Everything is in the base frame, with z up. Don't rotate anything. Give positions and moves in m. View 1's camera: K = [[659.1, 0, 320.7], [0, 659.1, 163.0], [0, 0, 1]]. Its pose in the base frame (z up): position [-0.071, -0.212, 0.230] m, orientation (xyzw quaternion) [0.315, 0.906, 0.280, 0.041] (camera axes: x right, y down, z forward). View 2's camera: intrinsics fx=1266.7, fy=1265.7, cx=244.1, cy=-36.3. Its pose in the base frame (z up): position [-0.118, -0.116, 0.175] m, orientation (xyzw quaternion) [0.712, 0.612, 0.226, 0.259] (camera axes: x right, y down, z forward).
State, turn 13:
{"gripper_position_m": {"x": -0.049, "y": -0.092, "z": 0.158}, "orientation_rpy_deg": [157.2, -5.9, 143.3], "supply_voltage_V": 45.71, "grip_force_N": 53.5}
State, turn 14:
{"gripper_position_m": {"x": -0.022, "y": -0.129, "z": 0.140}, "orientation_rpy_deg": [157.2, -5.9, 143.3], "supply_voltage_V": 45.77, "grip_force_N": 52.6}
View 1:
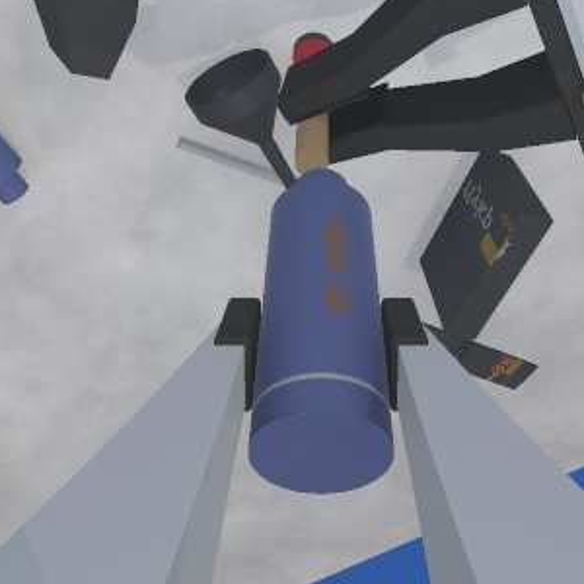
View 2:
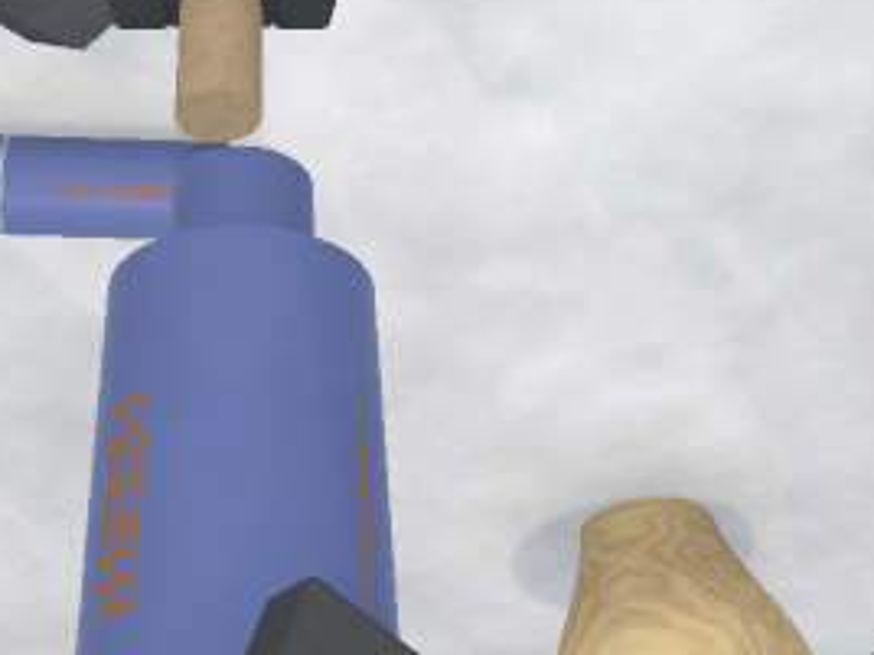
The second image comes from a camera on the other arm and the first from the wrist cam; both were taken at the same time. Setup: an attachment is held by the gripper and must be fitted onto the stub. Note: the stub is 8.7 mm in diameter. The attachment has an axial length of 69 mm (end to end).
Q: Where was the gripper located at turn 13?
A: {"x": -0.049, "y": -0.092, "z": 0.158}

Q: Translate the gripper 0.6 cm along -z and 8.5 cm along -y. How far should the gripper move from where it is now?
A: {"x": 0.000, "y": -0.085, "z": -0.006}
